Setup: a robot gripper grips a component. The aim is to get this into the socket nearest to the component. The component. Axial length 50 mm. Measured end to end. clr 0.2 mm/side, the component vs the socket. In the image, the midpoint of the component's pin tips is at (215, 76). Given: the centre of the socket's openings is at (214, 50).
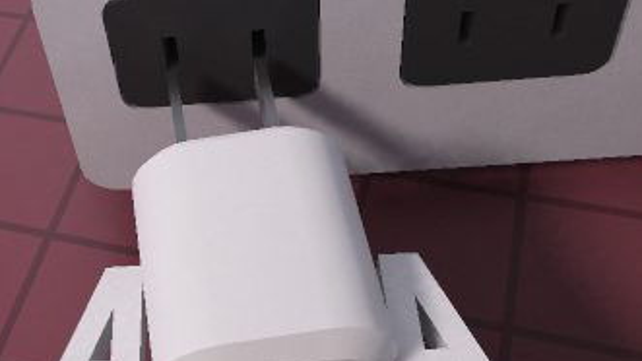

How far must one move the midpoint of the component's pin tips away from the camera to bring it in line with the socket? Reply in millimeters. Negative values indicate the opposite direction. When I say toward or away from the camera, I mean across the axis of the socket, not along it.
-3
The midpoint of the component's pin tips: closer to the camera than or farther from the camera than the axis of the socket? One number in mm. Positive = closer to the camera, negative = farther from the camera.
-3
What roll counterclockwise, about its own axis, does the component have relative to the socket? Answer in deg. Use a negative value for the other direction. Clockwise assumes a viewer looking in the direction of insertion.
-1
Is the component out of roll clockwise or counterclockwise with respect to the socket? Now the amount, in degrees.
1° clockwise
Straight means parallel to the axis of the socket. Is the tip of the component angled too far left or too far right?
Too far left
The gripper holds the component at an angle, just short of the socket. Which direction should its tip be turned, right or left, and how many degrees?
Right, 7 degrees
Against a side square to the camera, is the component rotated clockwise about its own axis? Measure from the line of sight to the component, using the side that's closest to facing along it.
Yes
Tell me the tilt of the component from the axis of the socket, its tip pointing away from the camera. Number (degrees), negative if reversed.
-2
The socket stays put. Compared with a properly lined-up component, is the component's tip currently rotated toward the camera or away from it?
The tip is rotated 2° toward the camera.
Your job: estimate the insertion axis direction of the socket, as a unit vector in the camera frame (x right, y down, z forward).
[0.02, -0.76, 0.65]
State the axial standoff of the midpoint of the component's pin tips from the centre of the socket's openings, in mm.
2
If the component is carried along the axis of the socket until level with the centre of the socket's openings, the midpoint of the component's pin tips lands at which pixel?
(215, 66)
